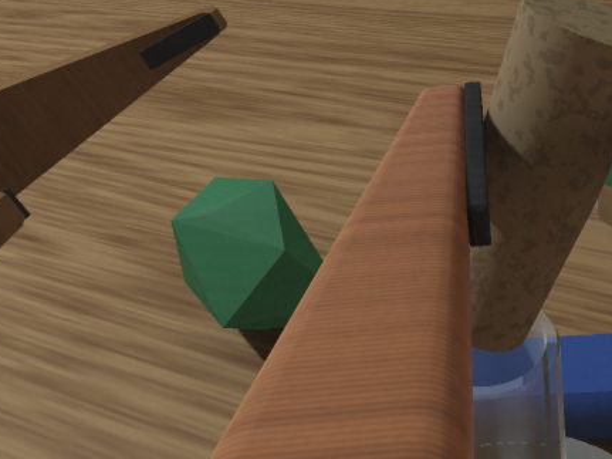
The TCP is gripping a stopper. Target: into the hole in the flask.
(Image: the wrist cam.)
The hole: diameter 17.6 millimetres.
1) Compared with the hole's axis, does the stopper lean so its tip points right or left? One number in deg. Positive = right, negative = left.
-21

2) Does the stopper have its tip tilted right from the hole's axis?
no
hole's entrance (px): (485, 342)
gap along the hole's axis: 8 mm
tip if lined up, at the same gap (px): (481, 296)
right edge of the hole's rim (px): (545, 335)
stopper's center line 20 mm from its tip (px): (528, 193)

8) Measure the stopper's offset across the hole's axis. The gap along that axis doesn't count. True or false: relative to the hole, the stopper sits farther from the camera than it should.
False

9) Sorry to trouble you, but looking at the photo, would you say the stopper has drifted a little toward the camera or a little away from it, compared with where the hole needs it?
toward
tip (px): (483, 318)
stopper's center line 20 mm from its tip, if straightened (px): (471, 188)
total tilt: 21°
